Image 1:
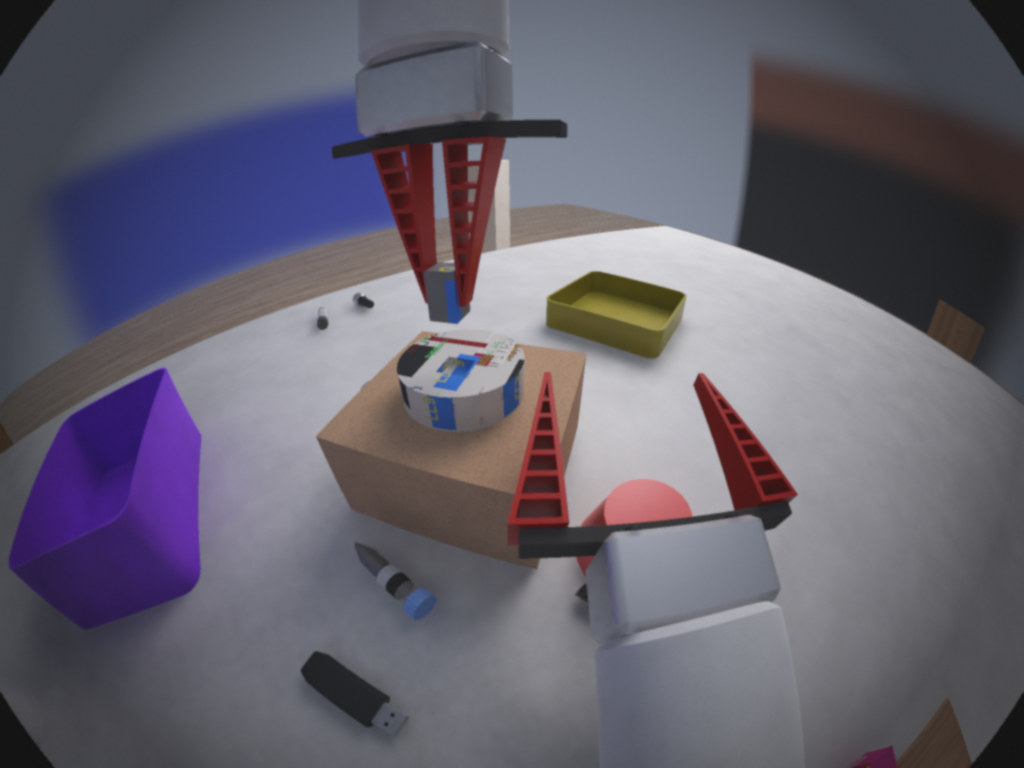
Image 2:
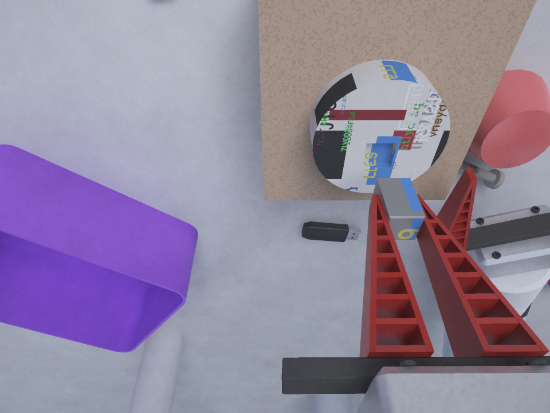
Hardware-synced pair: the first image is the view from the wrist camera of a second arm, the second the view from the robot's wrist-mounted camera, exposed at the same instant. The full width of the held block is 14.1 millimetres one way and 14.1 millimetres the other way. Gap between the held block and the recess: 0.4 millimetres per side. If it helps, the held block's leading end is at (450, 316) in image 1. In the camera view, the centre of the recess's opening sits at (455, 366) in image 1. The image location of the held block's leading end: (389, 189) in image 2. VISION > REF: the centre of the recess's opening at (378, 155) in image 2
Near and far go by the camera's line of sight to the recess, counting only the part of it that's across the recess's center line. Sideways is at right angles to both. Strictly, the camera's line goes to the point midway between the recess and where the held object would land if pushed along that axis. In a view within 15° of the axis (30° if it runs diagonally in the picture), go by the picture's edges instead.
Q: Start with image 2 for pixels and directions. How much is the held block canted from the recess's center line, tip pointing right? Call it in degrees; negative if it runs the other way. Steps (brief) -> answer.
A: Tip at (389, 189)
20 mm back along its center line: (400, 222)
If it were straight, that would be at (400, 222)
The difference has a component of 0.0 px right
At about 2.57 px/mm, that's 0.0 / 2.57 = 0.0 mm
Its back end leans asin(0.0 / 20) = 0° that way
Answer: 0

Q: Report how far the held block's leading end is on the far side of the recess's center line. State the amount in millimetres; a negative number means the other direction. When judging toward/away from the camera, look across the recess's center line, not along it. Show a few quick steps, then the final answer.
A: Image 2: tip at (389, 189), recess at (378, 155)
Image 1: tip at (450, 316), recess at (455, 366)
Let g be the gap along the axis, d the offset away from image 2's camera, and s the offset to the right in image 2
s ≈ -0.2 mm
In image 2 it looks 15.5 mm out along the axis: 0.64 g + 0.77 d = 15.5
In image 1 it looks 22.7 mm out along the axis: 0.85 g - 0.53 d - 0.02 s = 22.7
Solving: g = 25.9 mm, d = -1.4 mm
Answer: -1.4
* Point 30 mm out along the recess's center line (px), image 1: (450, 309)
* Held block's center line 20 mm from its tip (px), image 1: (446, 275)
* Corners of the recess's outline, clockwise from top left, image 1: (448, 356), (475, 360), (463, 376), (435, 371)
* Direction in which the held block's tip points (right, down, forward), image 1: [0.01, 0.82, 0.58]
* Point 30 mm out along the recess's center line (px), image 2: (392, 197)
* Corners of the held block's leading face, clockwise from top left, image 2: (378, 178), (407, 177), (400, 199), (372, 199)
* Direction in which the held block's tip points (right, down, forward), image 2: [-0.01, -0.71, 0.71]
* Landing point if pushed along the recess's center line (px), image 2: (377, 153)
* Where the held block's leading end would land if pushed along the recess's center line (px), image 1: (455, 364)

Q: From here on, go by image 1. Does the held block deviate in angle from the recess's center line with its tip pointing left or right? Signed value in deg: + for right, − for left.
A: 0
